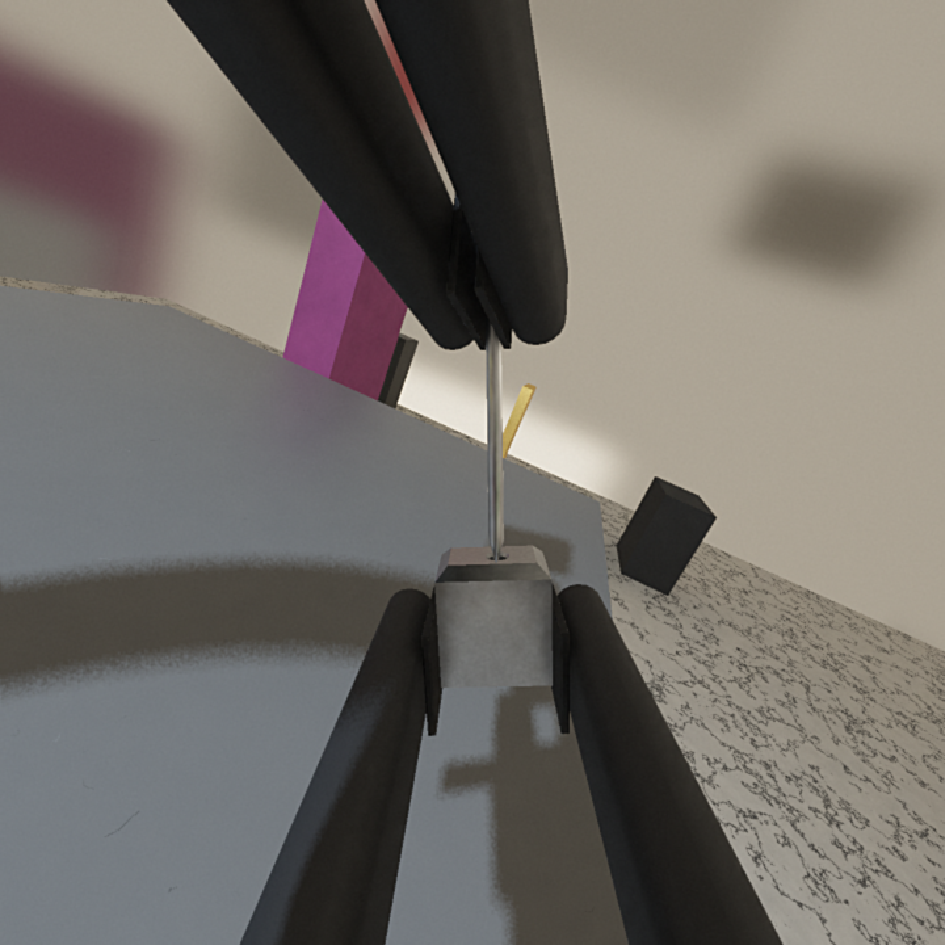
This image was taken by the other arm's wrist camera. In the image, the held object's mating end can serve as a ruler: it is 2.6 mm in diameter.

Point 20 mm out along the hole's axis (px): (493, 446)
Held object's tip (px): (496, 562)
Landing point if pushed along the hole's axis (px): (496, 565)
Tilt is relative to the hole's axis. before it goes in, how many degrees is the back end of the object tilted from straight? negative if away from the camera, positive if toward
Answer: -9°
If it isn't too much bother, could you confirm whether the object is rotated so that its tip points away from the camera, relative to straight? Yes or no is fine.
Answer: No
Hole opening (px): (497, 556)
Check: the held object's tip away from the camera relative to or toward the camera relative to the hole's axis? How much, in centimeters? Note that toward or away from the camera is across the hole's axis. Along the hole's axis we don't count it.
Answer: 0.44 cm toward
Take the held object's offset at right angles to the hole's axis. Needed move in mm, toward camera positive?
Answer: -4.4 mm
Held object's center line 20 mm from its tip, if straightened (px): (492, 447)
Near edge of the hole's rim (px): (497, 559)
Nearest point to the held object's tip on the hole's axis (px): (497, 552)
